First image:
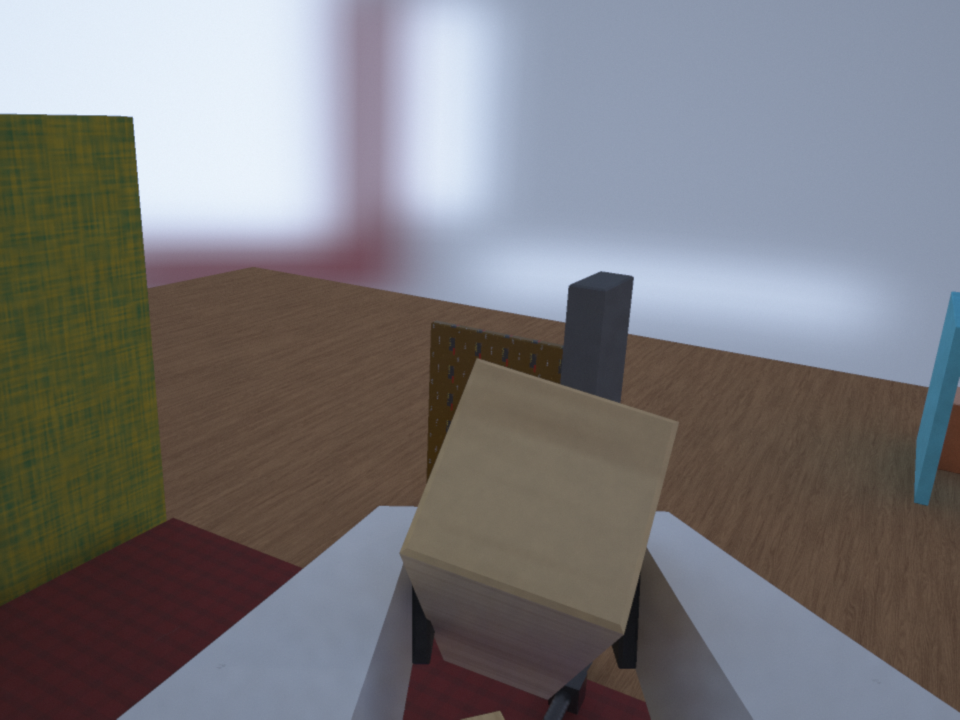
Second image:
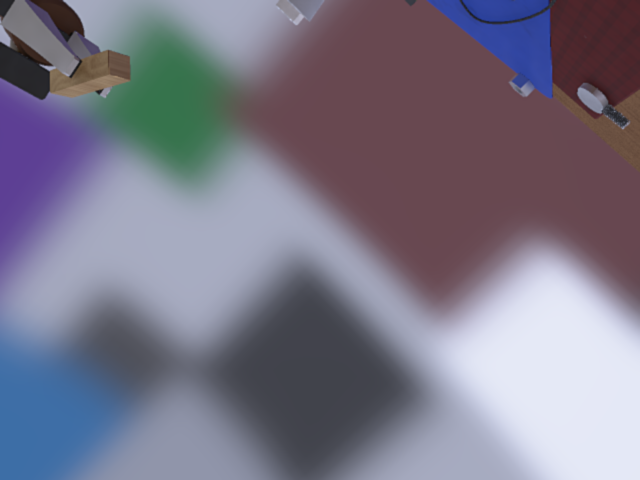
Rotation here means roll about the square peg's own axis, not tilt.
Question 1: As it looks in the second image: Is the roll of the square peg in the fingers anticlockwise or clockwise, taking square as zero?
anticlockwise
